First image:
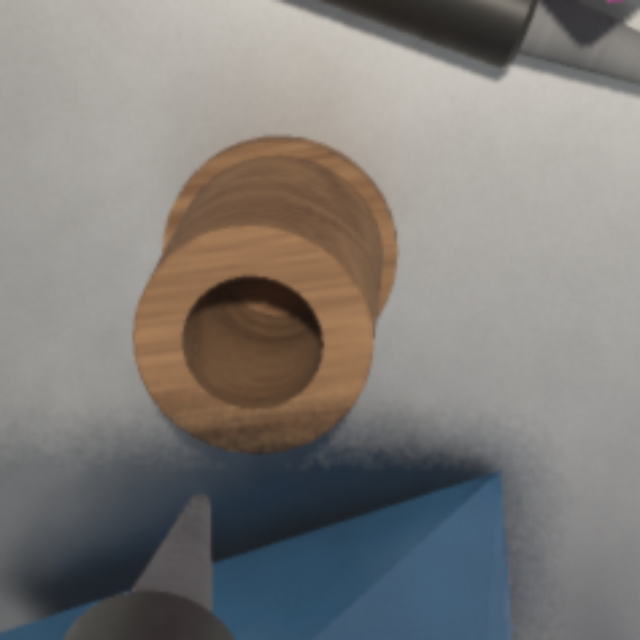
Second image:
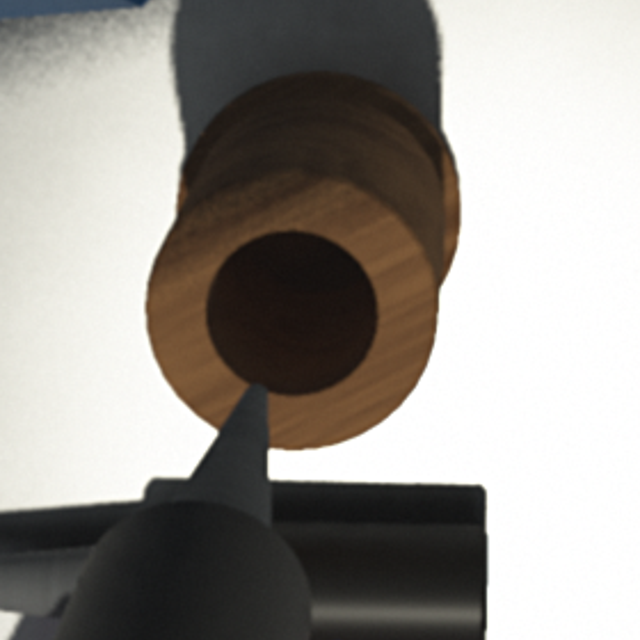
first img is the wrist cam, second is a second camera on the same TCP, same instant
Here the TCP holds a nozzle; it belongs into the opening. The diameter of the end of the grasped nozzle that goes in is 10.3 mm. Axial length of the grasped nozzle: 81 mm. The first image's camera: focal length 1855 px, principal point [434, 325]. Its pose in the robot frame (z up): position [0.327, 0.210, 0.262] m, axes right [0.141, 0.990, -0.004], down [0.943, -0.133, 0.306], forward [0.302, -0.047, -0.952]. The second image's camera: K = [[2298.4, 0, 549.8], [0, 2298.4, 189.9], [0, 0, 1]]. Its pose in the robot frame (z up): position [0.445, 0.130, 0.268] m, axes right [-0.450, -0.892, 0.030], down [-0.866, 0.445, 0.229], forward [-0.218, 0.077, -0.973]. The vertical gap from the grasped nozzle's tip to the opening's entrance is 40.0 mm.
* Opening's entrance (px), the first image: [252, 343]
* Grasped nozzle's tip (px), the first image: [199, 503]
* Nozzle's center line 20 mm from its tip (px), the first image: [178, 580]
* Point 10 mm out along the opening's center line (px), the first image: [244, 369]
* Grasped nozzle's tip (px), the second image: [256, 395]
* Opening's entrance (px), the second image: [292, 313]
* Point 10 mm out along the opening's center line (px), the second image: [284, 343]
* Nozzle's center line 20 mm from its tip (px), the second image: [228, 490]
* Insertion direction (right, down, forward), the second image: [-0.03, -0.23, 0.97]
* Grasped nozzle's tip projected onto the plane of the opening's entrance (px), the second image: [293, 269]
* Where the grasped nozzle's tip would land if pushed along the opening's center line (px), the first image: [240, 375]

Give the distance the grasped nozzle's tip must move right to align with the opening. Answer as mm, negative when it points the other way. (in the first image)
0

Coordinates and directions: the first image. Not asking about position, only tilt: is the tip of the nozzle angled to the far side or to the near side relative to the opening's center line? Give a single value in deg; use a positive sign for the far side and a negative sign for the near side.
2.4

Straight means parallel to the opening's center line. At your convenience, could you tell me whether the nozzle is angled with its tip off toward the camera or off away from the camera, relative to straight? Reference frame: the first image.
Away

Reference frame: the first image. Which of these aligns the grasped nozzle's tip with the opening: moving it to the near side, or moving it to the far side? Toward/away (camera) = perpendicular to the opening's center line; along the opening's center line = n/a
Near side

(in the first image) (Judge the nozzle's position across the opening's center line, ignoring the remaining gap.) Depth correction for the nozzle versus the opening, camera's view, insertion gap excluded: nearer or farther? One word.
nearer
